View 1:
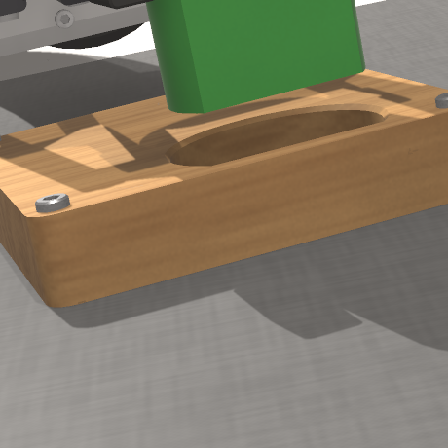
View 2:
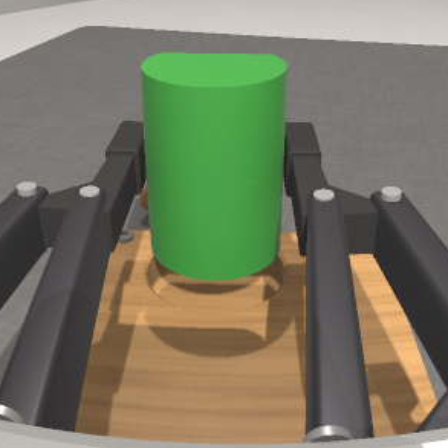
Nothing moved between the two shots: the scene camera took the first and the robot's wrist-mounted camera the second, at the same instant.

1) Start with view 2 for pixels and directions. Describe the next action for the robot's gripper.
It's lined up and straight, so push it straight in.
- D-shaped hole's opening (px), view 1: (275, 133)
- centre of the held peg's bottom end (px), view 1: (265, 86)
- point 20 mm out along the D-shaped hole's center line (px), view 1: (256, 31)
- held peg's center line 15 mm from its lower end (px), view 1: (251, 9)
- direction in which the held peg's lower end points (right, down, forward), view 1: [0.21, 0.93, 0.32]
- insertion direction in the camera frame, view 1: [0.20, 0.93, 0.32]
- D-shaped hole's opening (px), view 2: (215, 267)
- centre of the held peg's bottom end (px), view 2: (215, 242)
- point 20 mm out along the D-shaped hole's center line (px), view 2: (214, 213)
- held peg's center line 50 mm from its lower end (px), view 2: (214, 86)
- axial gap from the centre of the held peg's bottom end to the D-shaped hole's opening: 9.4 mm
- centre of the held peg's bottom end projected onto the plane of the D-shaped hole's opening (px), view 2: (216, 266)
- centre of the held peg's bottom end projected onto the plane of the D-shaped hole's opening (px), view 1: (274, 134)
